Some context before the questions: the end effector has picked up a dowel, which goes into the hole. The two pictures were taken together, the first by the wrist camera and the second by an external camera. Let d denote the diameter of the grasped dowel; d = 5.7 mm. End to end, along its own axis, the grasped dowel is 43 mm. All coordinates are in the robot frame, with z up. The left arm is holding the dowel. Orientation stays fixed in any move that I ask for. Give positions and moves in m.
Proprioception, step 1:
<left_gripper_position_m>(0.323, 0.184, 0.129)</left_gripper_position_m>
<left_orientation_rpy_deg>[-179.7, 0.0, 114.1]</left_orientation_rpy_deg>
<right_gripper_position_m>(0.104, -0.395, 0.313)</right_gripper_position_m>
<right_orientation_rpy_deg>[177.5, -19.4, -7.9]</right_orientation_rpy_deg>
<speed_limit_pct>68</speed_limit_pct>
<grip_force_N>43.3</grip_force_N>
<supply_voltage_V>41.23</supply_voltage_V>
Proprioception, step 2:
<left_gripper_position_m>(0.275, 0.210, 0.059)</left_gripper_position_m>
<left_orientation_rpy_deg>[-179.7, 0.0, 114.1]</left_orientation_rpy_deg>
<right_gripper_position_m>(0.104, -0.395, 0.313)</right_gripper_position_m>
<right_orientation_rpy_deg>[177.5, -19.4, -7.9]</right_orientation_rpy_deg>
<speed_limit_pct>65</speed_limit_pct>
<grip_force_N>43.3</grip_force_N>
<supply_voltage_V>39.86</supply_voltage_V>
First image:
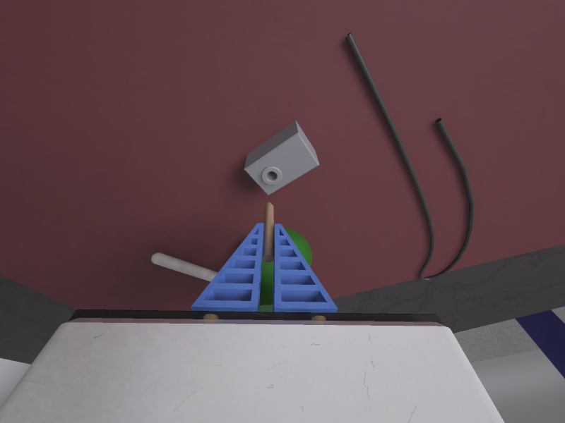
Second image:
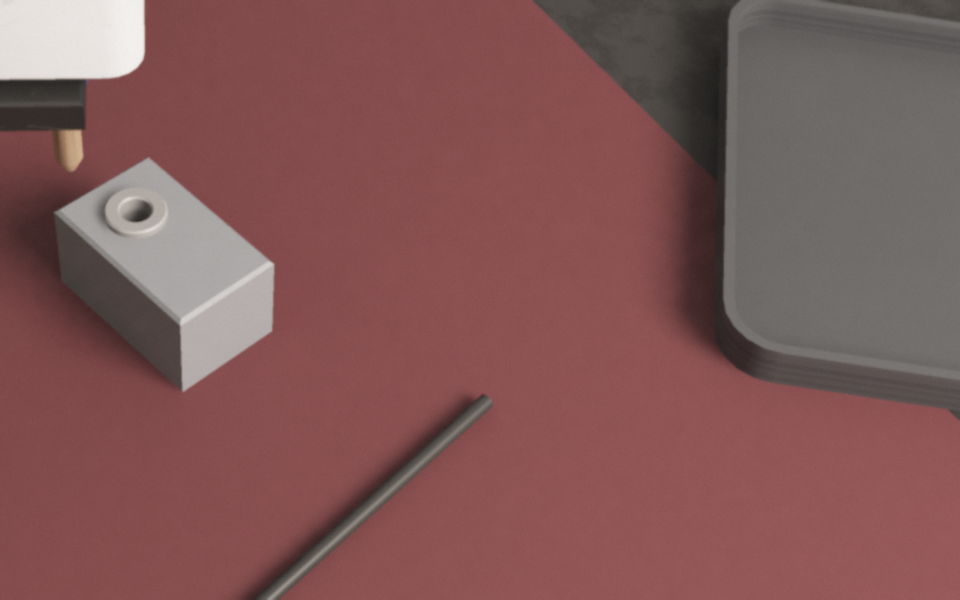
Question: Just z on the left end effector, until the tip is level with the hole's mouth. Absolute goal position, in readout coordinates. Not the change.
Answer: (0.275, 0.210, 0.047)
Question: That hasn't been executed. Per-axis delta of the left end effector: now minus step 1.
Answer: (-0.048, 0.026, -0.070)
